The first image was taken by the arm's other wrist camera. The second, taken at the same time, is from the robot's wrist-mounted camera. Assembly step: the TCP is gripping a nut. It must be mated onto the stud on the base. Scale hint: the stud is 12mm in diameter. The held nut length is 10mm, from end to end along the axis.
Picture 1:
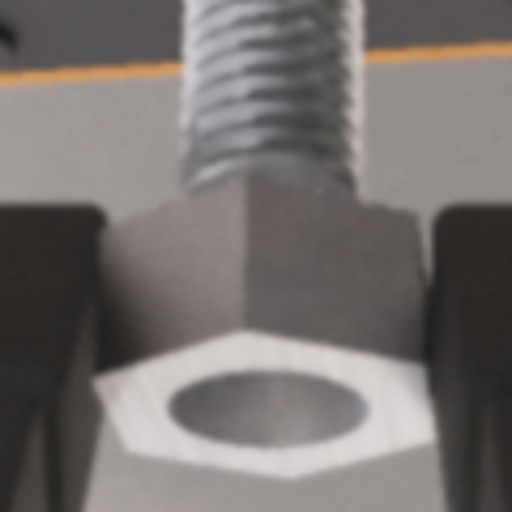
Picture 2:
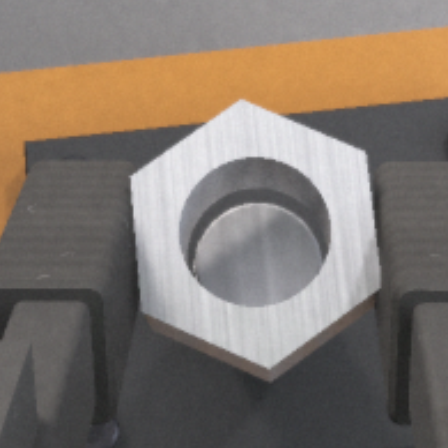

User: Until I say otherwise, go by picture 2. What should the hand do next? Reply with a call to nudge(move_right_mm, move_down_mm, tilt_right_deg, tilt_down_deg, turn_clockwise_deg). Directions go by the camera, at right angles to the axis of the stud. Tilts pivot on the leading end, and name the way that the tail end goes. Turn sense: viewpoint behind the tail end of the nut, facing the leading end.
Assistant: nudge(0.0, 0.0, 0, 0, 0)
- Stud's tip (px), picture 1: (271, 208)
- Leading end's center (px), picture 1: (270, 260)
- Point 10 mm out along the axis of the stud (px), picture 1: (268, 351)
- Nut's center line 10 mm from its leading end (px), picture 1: (268, 408)
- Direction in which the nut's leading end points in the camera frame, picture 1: [0.01, -0.89, 0.46]
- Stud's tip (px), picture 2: (258, 264)
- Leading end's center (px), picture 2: (257, 256)
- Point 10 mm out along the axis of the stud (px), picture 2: (256, 241)
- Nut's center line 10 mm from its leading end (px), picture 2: (254, 231)
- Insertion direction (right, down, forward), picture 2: [0.02, 0.23, 0.97]
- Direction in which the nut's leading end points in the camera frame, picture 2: [0.02, 0.23, 0.97]
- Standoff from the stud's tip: 3.8 mm
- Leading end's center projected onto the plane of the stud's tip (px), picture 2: (258, 264)
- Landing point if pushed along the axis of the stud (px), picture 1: (271, 208)
